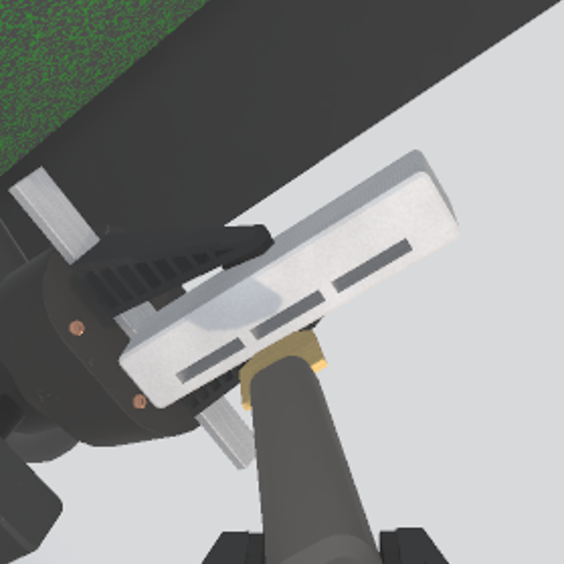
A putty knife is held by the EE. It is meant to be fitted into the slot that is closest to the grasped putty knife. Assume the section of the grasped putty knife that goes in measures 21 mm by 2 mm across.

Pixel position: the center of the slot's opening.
(287, 315)
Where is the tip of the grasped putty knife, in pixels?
(275, 344)
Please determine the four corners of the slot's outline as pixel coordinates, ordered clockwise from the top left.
(249, 330), (318, 289), (326, 300), (257, 340)
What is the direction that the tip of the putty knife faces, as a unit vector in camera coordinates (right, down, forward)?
[-0.09, -0.34, 0.94]
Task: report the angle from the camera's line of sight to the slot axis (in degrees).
24 degrees
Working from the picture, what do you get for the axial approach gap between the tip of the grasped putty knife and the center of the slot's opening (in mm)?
12 mm
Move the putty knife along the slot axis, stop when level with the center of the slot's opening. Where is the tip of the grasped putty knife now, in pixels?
(280, 325)
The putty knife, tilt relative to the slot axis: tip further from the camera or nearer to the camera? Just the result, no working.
further
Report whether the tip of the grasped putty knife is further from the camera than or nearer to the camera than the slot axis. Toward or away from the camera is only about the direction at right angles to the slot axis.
further
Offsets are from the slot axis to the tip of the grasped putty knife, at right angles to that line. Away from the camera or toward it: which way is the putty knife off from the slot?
away
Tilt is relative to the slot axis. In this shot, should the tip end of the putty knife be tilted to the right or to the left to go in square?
It should be tilted to the right.
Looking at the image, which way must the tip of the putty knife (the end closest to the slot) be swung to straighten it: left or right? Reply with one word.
right
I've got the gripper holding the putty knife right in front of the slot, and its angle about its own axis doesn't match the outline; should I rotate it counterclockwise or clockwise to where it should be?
Rotate it 5° counterclockwise.
